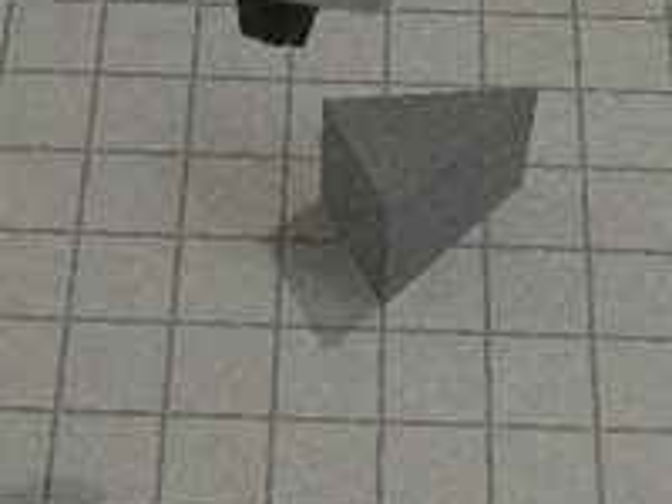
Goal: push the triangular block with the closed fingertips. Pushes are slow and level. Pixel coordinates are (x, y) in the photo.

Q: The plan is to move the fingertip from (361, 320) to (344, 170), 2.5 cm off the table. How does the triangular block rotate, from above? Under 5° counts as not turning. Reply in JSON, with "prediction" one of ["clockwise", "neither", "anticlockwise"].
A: {"prediction": "clockwise"}
